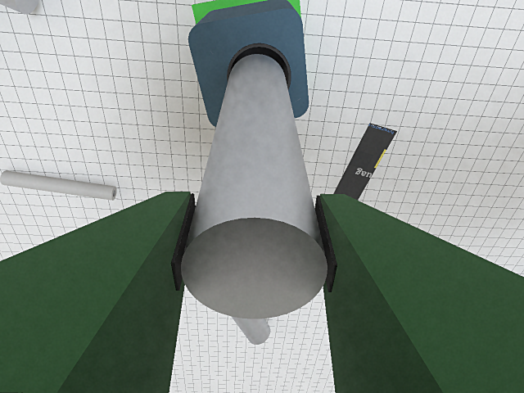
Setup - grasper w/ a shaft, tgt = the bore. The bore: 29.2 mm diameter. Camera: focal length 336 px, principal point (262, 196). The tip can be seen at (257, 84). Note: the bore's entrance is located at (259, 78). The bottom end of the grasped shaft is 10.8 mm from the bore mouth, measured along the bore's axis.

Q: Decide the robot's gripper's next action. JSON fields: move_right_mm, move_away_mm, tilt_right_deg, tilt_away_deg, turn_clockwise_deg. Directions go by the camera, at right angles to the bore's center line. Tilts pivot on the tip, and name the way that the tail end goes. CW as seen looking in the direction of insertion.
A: {"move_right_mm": 0.9, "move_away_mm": 0.4, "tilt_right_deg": 0, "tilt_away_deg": 0, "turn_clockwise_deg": 0}
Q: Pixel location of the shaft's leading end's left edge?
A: (228, 84)
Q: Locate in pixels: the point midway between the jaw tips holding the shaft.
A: (255, 206)
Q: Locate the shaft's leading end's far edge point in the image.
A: (257, 111)
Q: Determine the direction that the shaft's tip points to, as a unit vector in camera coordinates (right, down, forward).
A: [-0.01, -0.57, 0.82]
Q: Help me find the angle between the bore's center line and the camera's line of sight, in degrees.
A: 15 degrees
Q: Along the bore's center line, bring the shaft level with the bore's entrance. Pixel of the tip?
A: (257, 77)
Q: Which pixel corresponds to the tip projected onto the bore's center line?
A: (259, 85)
